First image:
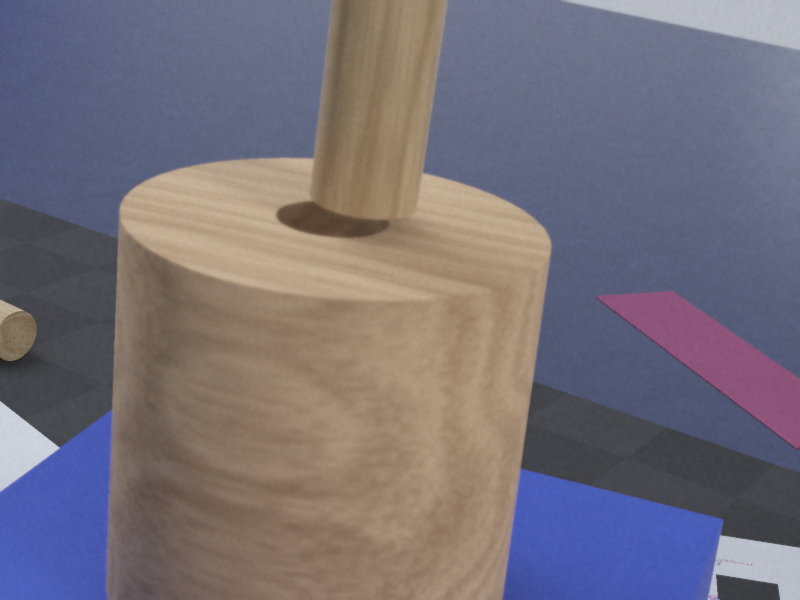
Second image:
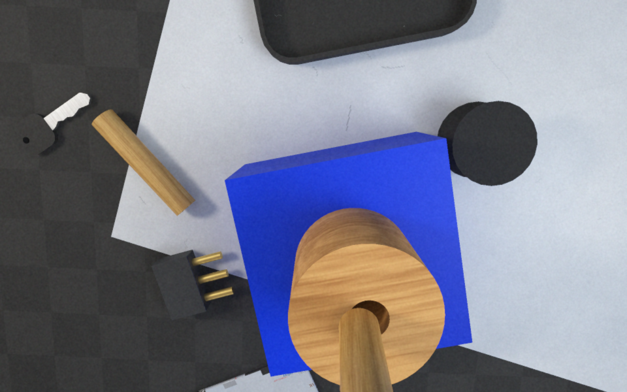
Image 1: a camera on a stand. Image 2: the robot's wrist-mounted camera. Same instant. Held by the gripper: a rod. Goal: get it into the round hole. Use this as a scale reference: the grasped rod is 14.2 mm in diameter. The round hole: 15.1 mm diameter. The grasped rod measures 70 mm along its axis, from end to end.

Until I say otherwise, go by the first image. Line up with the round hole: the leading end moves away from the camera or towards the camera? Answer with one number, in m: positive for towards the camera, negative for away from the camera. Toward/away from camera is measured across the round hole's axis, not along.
-0.0012

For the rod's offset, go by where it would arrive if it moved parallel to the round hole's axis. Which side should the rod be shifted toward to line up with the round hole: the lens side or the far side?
the far side

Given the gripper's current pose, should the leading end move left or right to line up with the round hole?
Left

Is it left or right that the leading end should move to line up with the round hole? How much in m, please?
Left, 0.0039 m
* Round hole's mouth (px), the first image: (332, 218)
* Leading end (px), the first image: (363, 200)
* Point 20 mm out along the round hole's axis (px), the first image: (345, 70)
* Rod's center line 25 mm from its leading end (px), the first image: (388, 12)
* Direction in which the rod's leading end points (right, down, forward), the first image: [-0.13, 0.92, 0.38]
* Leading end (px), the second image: (358, 326)
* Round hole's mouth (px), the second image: (368, 319)
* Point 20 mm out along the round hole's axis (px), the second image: (376, 350)
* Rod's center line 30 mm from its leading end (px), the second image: (364, 378)
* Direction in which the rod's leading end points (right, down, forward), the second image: [0.05, -0.20, 0.98]
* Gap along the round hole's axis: 0.0033 m
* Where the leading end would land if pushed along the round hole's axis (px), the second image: (357, 322)
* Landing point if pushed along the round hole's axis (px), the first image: (361, 224)

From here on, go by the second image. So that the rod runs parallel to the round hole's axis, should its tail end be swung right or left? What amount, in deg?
Right, 2 deg

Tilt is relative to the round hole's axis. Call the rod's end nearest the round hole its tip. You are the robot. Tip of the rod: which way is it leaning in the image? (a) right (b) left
a

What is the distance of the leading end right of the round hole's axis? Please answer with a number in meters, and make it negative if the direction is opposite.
-0.0040

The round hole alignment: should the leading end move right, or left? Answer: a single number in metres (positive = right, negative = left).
+0.0040
